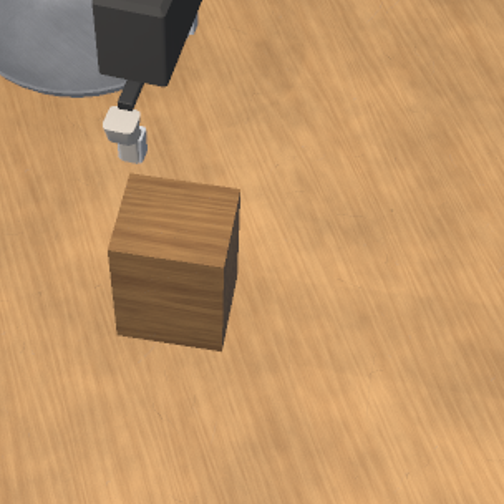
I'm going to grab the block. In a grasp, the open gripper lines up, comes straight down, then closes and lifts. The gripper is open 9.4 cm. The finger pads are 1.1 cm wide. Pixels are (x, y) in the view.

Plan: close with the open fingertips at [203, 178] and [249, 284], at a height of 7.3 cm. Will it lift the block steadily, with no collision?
No
